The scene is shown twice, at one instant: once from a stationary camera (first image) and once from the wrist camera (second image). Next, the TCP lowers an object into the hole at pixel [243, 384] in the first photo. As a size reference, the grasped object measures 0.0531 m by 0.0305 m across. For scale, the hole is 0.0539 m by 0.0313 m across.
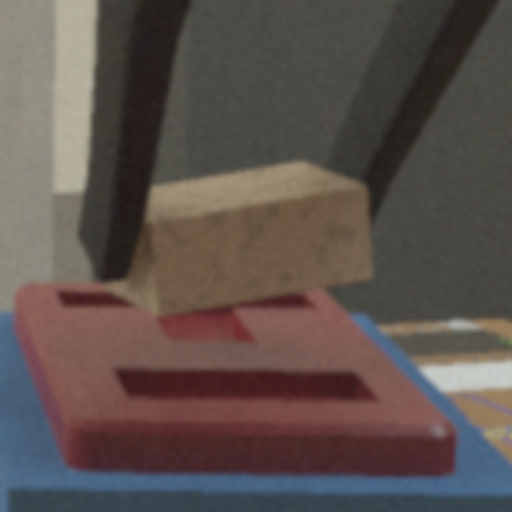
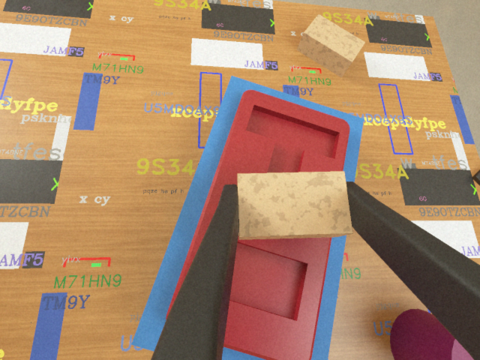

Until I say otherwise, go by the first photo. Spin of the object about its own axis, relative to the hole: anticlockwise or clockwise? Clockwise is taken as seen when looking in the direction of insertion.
Anticlockwise

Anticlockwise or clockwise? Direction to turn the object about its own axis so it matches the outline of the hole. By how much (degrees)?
18° clockwise

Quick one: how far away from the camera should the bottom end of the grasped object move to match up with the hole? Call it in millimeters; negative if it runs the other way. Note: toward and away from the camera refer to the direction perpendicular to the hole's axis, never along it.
-38

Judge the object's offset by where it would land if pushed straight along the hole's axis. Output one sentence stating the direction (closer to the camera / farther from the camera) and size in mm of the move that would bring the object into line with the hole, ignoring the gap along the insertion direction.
Move it 38 mm closer to the camera.

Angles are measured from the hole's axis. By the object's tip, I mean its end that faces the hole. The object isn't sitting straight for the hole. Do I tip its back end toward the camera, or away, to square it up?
Away

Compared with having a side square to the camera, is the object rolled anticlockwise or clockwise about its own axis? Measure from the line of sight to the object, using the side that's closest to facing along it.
Anticlockwise

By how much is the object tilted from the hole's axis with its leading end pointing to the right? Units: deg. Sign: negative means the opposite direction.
5

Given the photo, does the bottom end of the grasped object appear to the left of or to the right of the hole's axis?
Left

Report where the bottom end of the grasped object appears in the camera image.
(235, 283)

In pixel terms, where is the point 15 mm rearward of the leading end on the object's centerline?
(231, 220)

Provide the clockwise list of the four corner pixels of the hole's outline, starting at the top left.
(111, 368), (354, 370), (382, 402), (127, 399)

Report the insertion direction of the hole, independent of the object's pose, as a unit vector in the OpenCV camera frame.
[0.00, 0.99, 0.10]

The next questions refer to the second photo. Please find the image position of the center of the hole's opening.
(257, 277)

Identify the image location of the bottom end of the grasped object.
(285, 210)

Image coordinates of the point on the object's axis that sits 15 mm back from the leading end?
(290, 205)

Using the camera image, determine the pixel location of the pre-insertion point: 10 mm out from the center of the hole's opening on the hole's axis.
(260, 277)

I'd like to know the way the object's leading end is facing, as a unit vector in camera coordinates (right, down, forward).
[-0.01, 0.27, 0.96]

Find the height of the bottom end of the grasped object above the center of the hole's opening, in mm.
15

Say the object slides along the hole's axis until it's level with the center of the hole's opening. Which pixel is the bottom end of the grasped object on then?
(278, 215)

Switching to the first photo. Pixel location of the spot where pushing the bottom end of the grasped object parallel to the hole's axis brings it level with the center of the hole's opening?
(234, 349)

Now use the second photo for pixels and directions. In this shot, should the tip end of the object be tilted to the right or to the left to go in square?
It should be tilted to the left.

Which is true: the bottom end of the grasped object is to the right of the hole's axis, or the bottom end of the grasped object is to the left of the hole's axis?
Right

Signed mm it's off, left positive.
-14 mm
